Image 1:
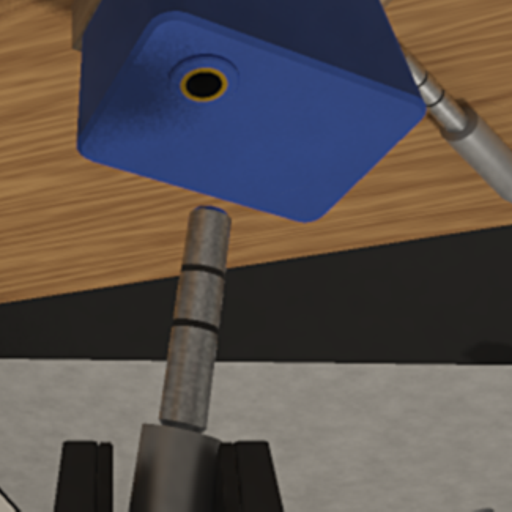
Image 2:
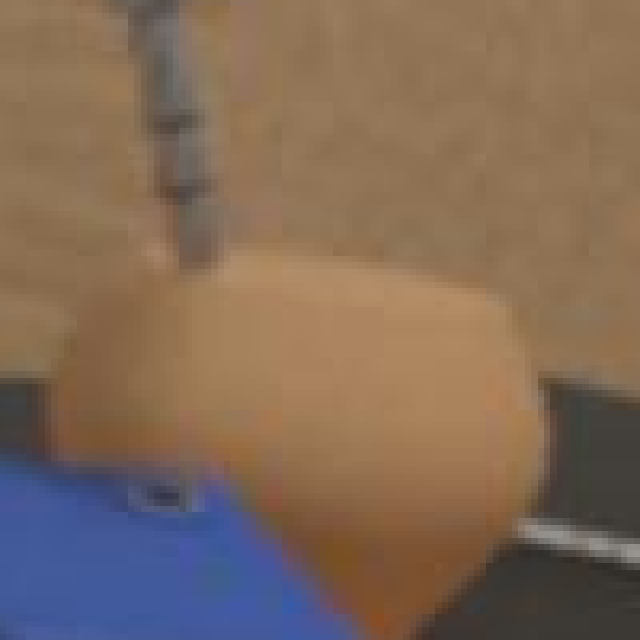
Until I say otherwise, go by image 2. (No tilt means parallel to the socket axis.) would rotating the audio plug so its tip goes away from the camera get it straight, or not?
no
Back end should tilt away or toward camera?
away
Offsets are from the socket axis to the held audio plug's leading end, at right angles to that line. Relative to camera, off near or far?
Far
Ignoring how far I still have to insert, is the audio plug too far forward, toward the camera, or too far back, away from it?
It's too far back.
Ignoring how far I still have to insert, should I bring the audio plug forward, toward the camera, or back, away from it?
I should bring it forward.
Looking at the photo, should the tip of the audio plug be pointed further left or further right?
It should be pointed further left.
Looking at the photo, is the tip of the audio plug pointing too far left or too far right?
It's pointing too far right.
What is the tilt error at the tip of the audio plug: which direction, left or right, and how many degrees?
Right, 21°
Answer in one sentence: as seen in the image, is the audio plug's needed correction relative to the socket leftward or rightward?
Its needed correction is rightward.
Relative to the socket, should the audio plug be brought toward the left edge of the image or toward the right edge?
It should be brought toward the right edge.
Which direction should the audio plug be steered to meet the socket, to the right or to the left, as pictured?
It should be steered to the right.
